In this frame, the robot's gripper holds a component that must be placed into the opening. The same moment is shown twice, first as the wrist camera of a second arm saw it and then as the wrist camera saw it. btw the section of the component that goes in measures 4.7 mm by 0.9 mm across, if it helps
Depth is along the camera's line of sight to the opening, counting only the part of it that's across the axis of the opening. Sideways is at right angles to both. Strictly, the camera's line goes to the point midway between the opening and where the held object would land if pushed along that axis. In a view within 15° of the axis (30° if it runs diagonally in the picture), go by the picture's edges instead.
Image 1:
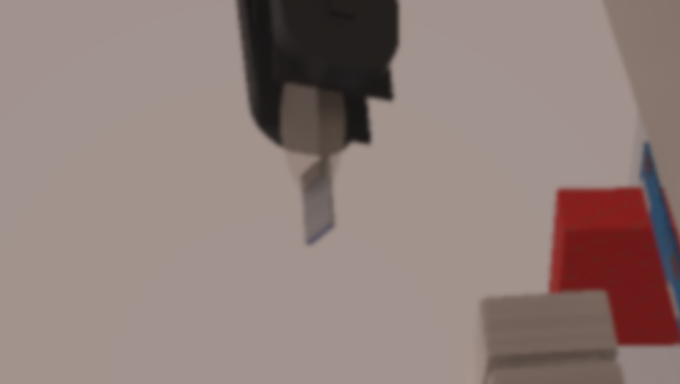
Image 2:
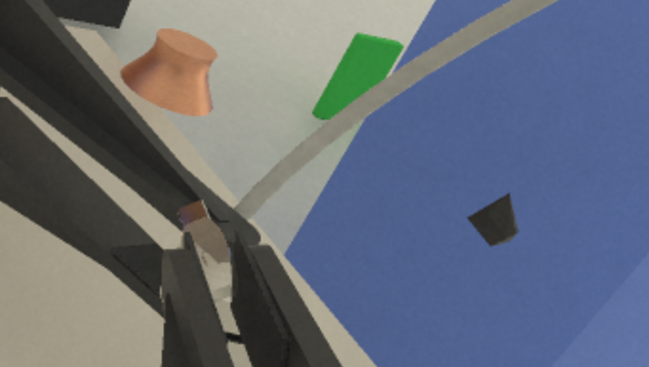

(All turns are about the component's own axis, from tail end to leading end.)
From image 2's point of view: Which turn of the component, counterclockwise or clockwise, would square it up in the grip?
Clockwise
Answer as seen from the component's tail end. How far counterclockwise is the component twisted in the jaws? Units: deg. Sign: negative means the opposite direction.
22
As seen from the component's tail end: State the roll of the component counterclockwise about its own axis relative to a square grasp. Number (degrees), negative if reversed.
22
